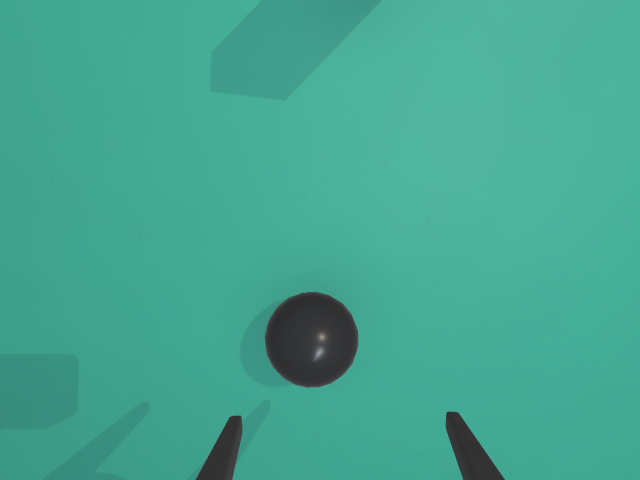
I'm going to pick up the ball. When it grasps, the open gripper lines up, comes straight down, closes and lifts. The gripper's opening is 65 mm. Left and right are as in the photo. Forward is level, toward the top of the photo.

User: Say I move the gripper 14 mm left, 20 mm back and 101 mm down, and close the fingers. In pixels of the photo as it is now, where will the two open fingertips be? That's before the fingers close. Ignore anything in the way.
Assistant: (247, 326) and (370, 324)

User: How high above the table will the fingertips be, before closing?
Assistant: 29 mm

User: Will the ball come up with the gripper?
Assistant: Yes
